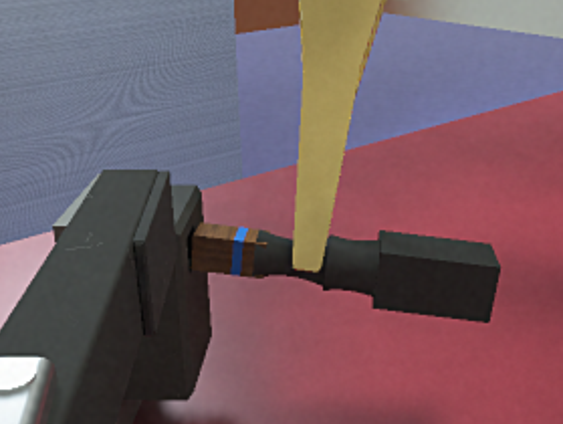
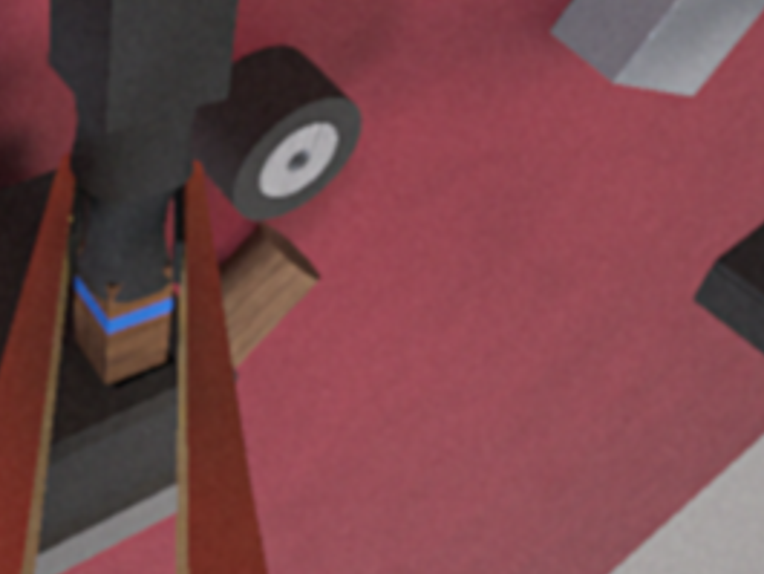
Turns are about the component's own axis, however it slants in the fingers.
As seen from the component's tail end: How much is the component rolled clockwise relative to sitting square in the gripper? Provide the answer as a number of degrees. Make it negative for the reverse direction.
-31
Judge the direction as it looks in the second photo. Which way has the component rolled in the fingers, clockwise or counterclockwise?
Counterclockwise
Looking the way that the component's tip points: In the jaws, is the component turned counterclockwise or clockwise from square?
Counterclockwise
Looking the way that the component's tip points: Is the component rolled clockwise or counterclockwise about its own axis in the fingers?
Counterclockwise
